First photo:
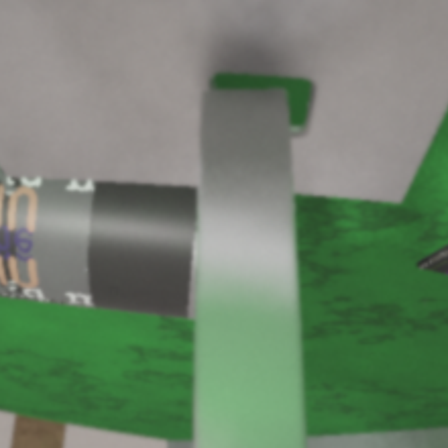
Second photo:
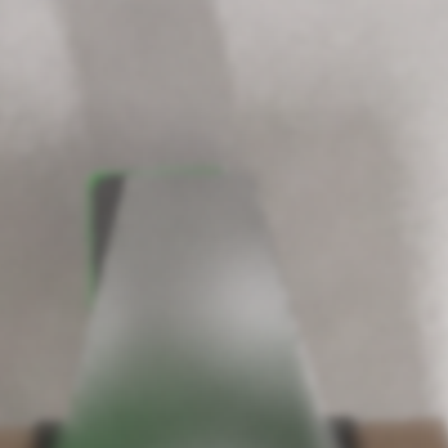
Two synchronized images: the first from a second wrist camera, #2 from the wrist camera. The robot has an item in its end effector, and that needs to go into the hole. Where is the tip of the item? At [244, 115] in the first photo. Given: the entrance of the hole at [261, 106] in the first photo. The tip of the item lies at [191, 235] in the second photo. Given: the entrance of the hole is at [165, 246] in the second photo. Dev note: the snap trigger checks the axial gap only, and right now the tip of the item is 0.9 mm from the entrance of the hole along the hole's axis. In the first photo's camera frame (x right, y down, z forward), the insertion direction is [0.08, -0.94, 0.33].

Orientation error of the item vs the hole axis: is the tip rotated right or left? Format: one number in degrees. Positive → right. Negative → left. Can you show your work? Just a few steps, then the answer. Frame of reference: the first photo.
Tip at [244, 115]
30 mm back along its center line: [248, 329]
If it were straight, that would be at [222, 332]
The difference has a component of 24.9 px right
At about 8.79 px/mm, that's 24.9 / 8.79 = 2.8 mm
Its back end leans asin(2.8 / 30) = 5° that way, so its tip points left
So: -5
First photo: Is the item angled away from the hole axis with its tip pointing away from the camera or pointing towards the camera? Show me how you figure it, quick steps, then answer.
If it were straight, the item would be seen about 55° from end-on
It's seen about 52° from end-on
Its back end leans 55 - 52 = 3° towards the camera, so its tip points away from the camera
So: away
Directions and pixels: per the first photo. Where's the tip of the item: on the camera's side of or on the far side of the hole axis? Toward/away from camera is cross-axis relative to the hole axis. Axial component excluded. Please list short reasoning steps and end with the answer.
Tip at [244, 115], hole at [261, 106]
Gap along the axis ≈ 0.9 mm
Pushed straight in, it lands at [245, 110]
Its miss has a component of 5.1 px away from the camera
Scale that way ≈ 4.31 px/mm
Offset = 5.1 / 4.31 = 1.2 mm
So: far side
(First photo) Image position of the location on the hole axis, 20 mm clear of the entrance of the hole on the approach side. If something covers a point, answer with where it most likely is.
[249, 242]
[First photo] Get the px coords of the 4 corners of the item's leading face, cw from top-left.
[200, 90], [288, 89], [284, 139], [206, 140]
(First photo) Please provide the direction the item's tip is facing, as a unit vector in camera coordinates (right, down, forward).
[-0.02, -0.93, 0.38]
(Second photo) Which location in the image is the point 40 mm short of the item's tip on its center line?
[194, 387]
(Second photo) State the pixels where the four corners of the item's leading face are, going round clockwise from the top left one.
[125, 174], [254, 171], [255, 295], [128, 297]
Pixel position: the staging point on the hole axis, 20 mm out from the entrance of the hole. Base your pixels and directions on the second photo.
[187, 295]
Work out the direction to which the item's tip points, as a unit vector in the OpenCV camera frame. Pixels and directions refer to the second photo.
[-0.01, 0.02, 1.00]
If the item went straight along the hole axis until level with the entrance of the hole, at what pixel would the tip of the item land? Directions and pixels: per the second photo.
[190, 233]
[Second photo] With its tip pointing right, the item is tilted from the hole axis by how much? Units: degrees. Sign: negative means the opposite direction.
+6
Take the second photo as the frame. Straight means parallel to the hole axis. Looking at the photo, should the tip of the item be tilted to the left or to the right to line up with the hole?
To the left.
